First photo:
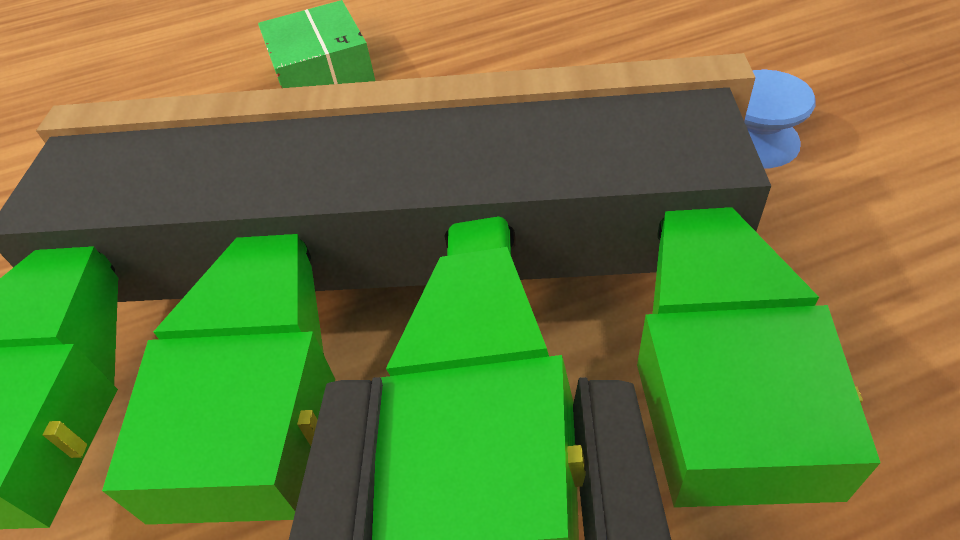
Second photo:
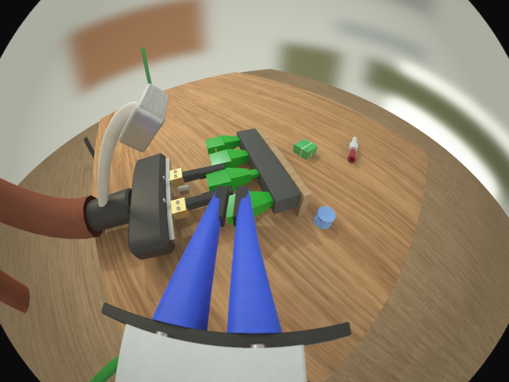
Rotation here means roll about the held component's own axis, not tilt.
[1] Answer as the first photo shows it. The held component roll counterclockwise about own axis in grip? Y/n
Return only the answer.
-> Yes

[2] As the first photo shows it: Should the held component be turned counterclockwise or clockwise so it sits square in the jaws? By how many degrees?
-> Clockwise, 13°
